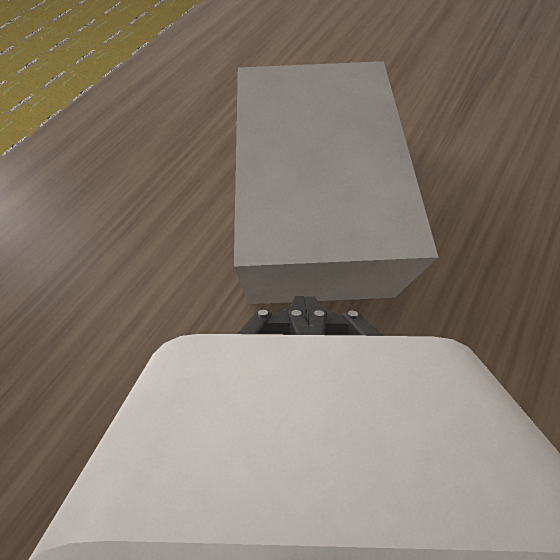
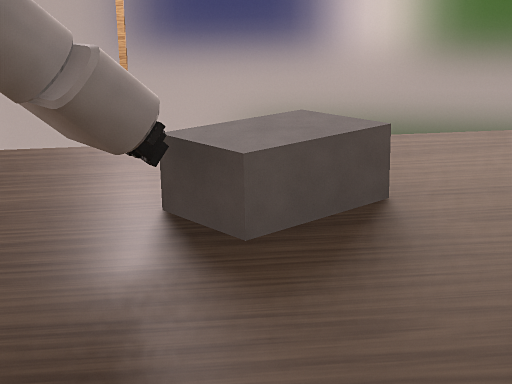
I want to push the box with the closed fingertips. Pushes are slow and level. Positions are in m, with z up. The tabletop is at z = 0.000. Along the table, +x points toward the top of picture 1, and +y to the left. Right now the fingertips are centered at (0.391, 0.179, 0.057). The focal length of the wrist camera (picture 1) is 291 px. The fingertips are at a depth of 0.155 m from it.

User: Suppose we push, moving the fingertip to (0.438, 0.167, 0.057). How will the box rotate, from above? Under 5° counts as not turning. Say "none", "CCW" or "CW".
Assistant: none

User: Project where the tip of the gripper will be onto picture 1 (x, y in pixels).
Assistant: (321, 234)

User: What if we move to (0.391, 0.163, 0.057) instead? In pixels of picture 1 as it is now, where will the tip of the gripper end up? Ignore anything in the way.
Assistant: (333, 311)

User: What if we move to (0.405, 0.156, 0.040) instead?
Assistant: (339, 296)

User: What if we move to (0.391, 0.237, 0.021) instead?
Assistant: (210, 327)

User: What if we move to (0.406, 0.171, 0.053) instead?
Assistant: (316, 288)
